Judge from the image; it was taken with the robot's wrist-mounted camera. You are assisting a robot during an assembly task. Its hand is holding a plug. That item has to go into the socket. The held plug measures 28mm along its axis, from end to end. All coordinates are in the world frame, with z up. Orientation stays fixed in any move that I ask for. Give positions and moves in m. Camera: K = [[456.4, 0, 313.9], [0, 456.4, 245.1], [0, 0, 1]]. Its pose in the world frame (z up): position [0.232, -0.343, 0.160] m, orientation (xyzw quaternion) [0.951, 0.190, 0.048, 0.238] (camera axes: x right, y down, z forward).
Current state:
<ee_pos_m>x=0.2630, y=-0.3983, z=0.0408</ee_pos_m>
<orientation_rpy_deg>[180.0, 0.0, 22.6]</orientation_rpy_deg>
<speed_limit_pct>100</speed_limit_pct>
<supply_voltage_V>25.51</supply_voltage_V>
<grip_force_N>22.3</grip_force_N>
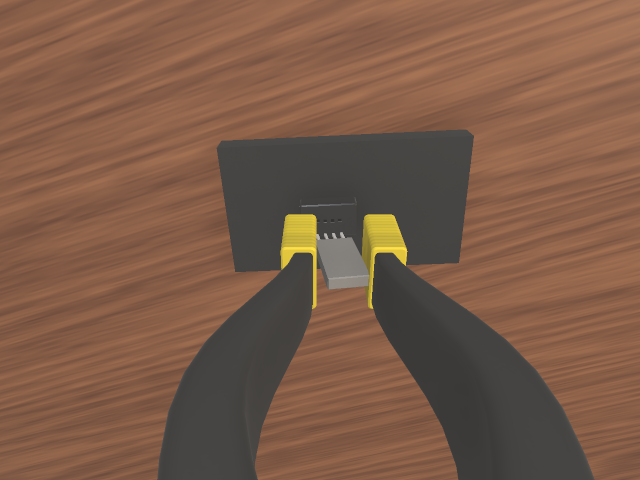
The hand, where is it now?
x=0.2630, y=-0.3983, z=0.0408

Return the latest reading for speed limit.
100%

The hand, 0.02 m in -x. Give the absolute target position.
x=0.2430, y=-0.3983, z=0.0408
